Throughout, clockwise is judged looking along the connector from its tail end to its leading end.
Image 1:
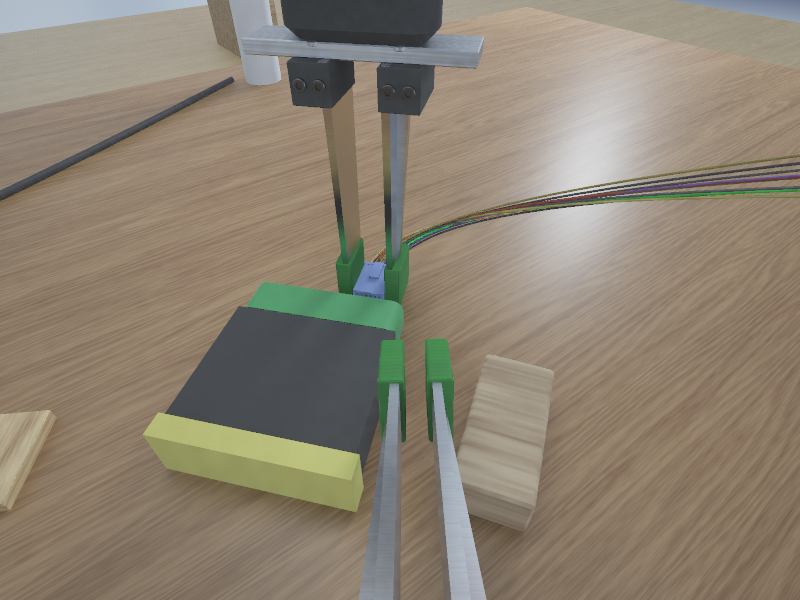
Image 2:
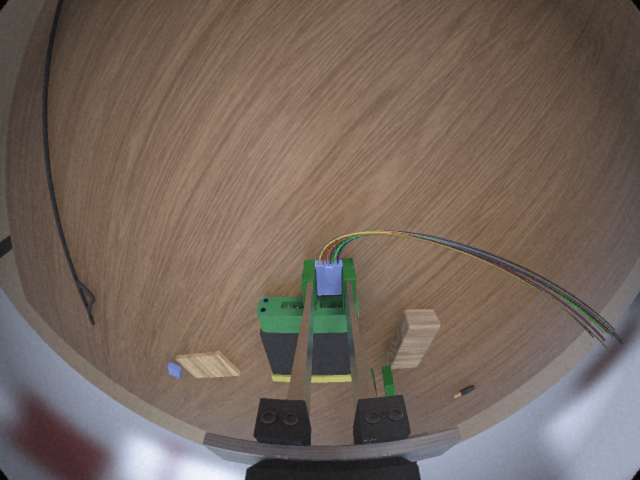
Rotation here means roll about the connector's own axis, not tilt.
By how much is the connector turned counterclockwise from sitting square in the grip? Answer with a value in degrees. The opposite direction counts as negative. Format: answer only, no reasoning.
0.0
